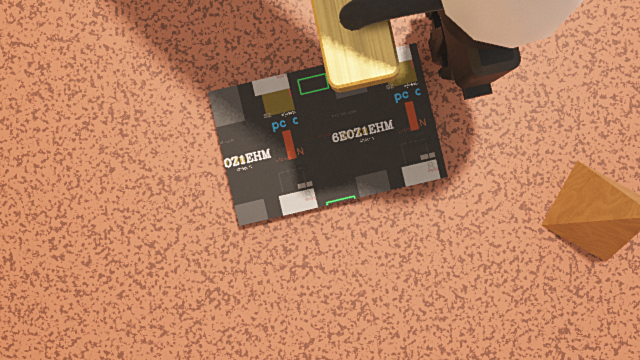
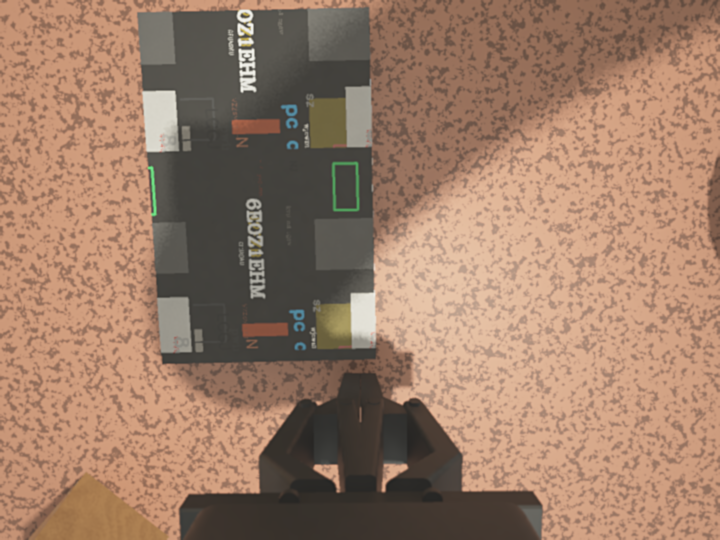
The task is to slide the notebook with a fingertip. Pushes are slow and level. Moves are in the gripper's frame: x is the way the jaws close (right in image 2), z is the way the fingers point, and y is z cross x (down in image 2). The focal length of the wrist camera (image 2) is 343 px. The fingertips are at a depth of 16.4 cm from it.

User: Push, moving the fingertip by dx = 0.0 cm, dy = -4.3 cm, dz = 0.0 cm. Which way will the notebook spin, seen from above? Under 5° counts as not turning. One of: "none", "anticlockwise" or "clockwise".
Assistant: anticlockwise

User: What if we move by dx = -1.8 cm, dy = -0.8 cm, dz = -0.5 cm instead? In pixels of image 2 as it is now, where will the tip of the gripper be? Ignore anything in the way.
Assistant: (321, 382)

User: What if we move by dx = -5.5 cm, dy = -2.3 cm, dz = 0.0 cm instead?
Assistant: (242, 346)
